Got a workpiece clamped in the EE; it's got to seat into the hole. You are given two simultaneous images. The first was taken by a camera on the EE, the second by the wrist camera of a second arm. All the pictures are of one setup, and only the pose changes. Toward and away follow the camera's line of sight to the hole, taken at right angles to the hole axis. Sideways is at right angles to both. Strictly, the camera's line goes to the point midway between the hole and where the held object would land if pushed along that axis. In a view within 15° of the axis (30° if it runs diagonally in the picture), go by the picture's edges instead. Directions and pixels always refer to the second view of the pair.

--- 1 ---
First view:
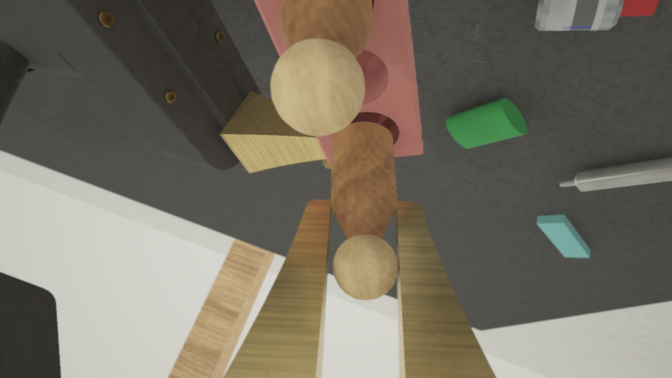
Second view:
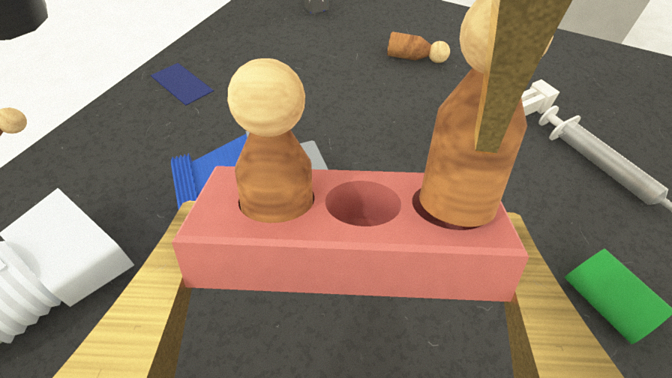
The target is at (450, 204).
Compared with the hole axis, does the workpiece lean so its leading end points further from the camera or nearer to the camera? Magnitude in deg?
3° nearer
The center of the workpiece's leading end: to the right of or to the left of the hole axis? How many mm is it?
1.4 mm right

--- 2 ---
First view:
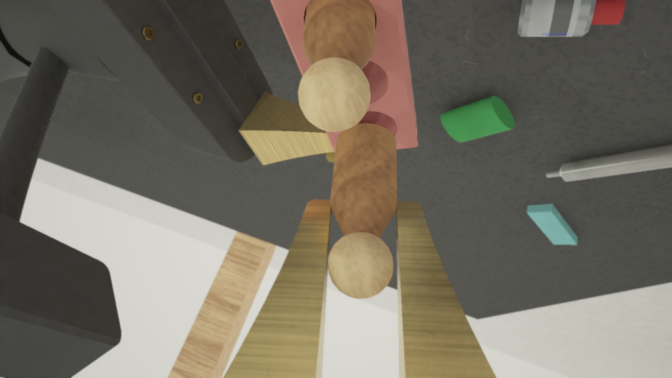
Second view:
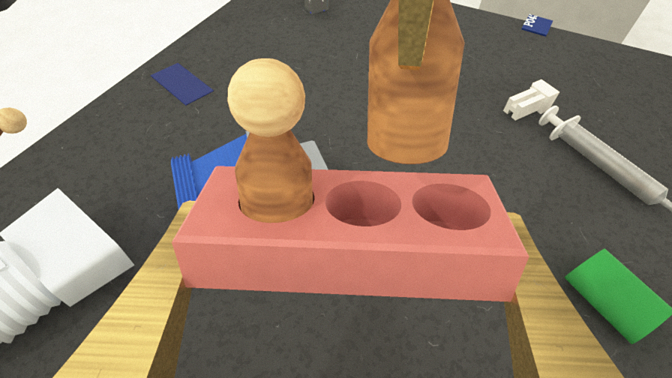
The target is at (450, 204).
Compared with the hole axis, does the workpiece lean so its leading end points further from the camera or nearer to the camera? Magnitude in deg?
1° further
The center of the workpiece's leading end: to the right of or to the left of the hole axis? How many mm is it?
13.8 mm left

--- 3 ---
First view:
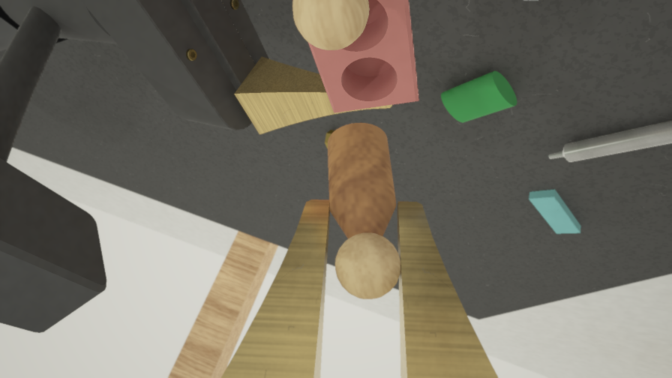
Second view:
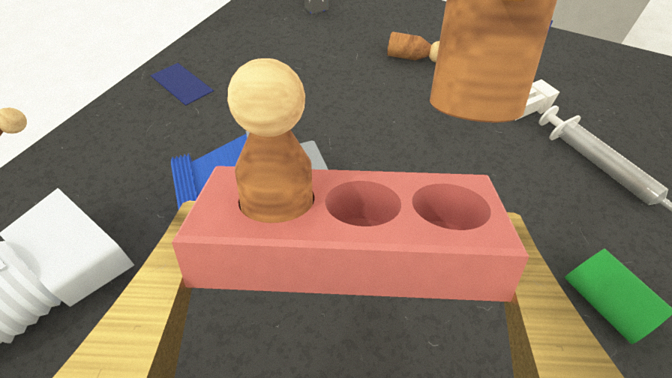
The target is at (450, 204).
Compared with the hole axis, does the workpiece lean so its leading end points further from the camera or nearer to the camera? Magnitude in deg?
5° nearer
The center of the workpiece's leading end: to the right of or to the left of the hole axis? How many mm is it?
0.5 mm right

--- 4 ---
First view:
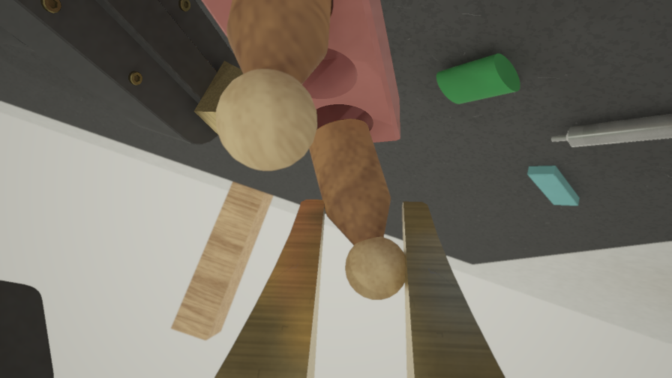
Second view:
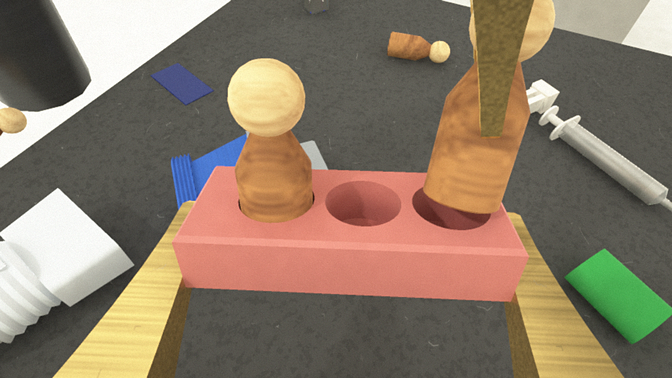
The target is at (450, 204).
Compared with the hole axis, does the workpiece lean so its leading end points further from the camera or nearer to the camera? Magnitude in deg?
17° nearer
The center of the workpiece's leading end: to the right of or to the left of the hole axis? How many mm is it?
1.9 mm right
